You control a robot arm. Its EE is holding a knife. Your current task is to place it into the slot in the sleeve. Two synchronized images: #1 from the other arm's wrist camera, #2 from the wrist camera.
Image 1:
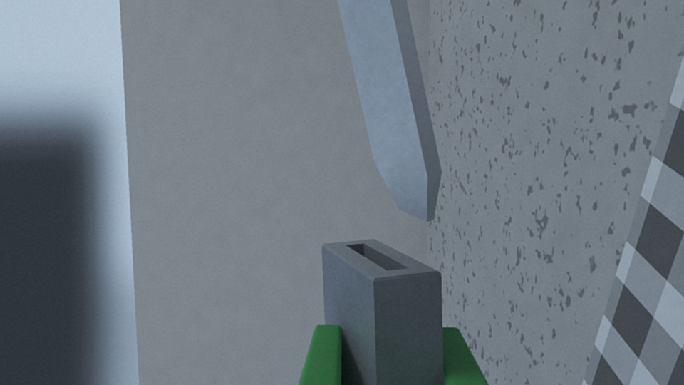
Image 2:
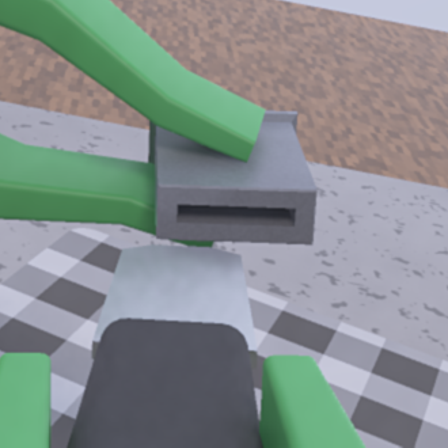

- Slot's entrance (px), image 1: (374,255)
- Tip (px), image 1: (415,214)
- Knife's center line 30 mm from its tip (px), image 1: (373,25)
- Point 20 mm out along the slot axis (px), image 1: (370,142)
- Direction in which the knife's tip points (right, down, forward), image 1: [0.23, 0.95, 0.22]
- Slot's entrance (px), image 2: (235,215)
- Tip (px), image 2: (181,249)
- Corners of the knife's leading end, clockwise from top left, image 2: (152,244), (211,247), (211,253), (152,250)
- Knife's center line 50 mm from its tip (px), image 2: (176,321)
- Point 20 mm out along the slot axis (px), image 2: (244,260)
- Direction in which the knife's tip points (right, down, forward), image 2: [0.11, -0.06, 0.99]
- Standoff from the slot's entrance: 8.5 mm
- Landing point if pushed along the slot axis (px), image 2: (180,230)
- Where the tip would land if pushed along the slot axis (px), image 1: (416,266)
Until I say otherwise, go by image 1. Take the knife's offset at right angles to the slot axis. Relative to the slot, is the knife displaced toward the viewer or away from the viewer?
Toward the viewer
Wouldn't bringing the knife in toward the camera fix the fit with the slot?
No
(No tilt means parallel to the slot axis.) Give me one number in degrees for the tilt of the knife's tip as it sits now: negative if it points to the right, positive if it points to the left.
-11°
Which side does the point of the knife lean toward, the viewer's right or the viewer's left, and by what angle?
The viewer's right, 11°
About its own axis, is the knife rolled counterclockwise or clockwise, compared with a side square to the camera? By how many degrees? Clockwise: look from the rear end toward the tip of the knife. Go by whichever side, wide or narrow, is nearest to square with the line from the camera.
Counterclockwise, 22 degrees
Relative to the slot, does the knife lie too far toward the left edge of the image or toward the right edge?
It lies too far toward the right edge.
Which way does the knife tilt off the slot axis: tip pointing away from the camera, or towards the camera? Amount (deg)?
Away, 8 degrees
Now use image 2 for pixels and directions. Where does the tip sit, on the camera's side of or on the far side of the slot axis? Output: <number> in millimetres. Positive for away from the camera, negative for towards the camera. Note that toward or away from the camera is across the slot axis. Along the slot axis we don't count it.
1.8
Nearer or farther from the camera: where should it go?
nearer
